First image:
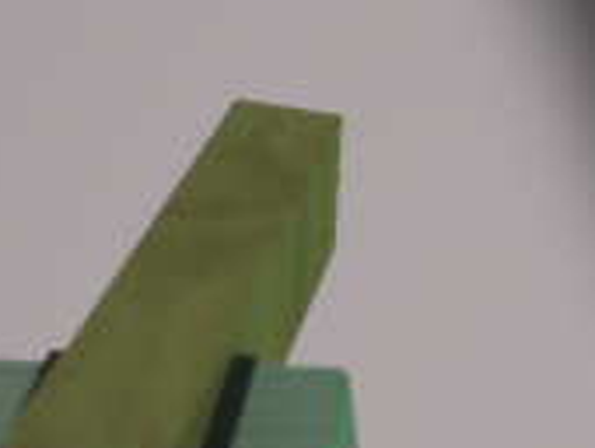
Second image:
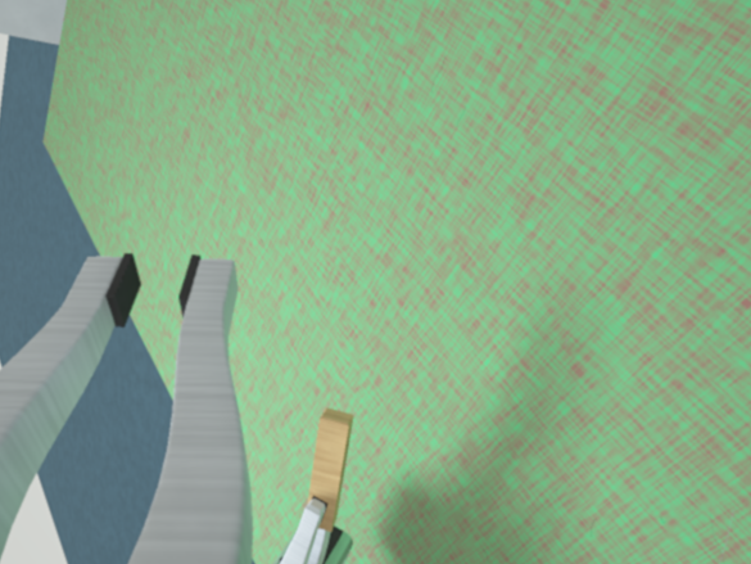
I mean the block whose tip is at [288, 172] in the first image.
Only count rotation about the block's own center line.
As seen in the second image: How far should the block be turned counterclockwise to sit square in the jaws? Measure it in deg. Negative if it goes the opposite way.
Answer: -8
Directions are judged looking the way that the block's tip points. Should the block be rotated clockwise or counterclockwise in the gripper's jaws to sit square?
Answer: Counterclockwise
